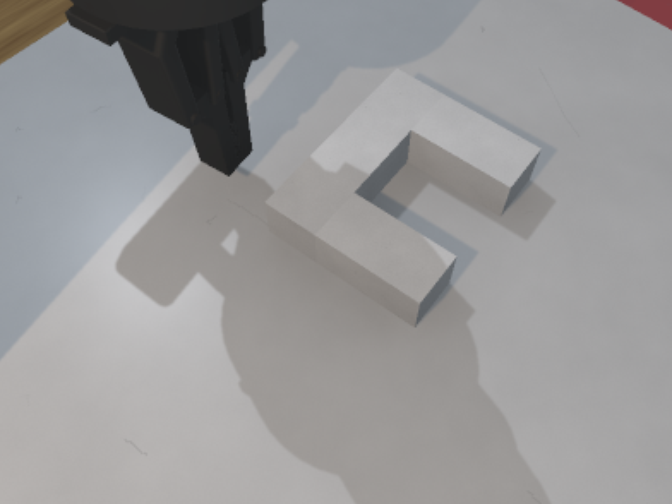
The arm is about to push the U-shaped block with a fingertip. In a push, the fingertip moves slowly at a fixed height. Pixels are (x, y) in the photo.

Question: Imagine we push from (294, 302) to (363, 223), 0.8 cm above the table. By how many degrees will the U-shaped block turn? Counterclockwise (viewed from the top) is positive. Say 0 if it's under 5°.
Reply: 0
